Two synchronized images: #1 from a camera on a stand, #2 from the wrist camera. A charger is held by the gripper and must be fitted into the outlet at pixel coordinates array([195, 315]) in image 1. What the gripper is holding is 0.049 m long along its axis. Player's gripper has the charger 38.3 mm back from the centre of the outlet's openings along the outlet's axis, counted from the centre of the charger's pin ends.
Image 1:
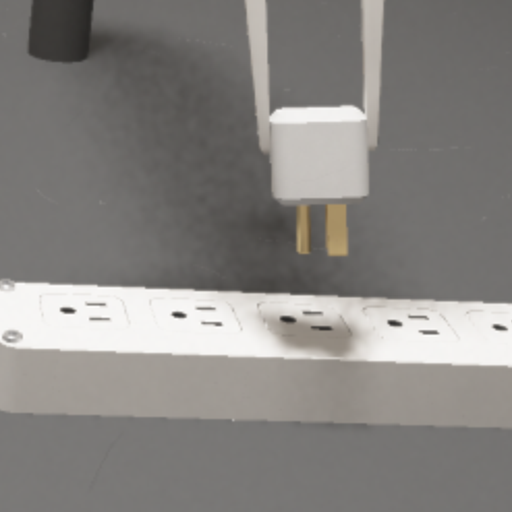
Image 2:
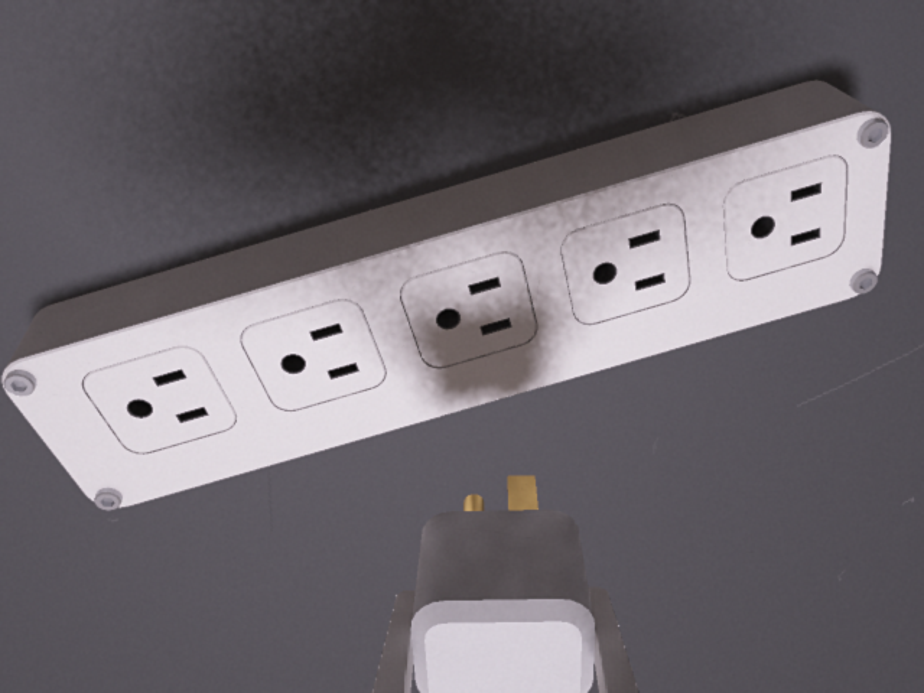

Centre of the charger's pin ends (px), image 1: (321, 252)
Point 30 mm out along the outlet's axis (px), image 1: (204, 239)
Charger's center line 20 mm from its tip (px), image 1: (319, 194)
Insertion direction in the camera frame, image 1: [-0.10, 0.96, 0.27]
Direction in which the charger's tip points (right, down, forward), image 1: [0.04, 1.00, 0.07]
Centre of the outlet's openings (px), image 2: (315, 357)
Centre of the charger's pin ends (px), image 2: (499, 501)
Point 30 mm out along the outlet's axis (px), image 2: (313, 435)
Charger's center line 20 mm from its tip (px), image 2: (500, 557)
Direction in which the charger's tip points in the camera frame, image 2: [0.02, -0.42, 0.91]
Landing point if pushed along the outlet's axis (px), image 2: (474, 399)
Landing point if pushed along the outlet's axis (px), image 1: (306, 353)
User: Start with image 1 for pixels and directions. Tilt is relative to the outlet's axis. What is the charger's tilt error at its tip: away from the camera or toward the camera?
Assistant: The tip is off by 10.3° toward the camera.
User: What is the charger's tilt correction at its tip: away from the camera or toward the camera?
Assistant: The tip needs 10.3° away from the camera.
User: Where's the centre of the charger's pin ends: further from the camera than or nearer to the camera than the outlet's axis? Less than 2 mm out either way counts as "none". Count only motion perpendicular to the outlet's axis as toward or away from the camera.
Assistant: Nearer
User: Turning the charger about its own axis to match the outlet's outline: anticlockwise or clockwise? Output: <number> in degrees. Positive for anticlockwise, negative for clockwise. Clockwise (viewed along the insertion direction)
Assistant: +12.5
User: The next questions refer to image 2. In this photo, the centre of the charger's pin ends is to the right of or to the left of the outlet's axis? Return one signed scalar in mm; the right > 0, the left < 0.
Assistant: +39.9
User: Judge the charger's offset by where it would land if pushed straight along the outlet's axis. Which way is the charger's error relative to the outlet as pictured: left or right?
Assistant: Right
